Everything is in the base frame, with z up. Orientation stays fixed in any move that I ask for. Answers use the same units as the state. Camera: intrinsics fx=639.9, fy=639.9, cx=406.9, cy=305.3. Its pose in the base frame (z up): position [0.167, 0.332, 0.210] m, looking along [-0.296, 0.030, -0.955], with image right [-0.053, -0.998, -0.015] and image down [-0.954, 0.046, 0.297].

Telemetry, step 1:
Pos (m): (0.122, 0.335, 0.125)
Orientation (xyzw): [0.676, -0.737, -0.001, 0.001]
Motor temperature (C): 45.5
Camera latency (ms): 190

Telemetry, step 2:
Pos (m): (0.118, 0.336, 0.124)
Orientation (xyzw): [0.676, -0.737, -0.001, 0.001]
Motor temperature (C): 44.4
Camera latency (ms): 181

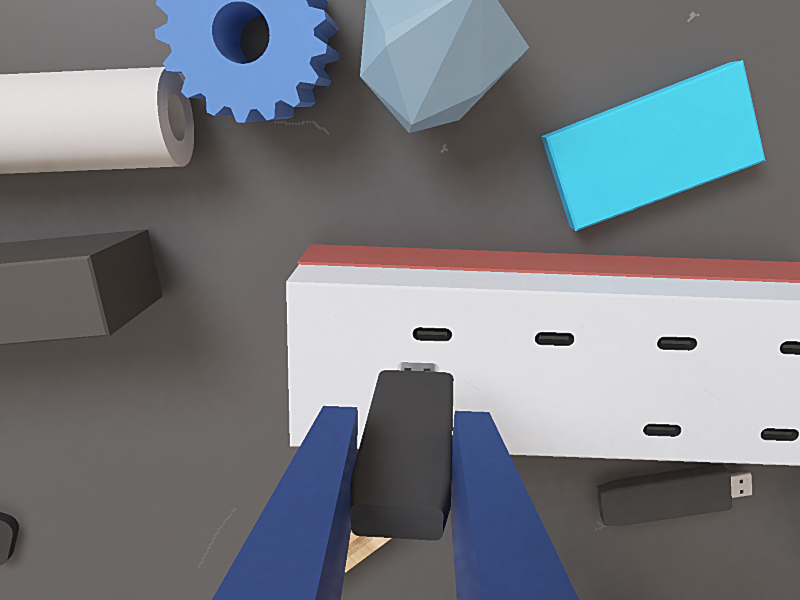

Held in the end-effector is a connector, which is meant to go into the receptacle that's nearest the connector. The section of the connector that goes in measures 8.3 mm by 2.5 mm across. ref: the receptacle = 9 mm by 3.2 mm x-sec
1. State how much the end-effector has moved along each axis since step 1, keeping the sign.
(-0.004, 0.001, -0.001)
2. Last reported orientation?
[0.676, -0.737, -0.001, 0.001]
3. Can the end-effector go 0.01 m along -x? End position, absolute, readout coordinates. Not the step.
(0.108, 0.336, 0.124)
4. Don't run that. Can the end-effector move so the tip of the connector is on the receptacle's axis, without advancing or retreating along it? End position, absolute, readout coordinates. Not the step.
(0.118, 0.333, 0.124)
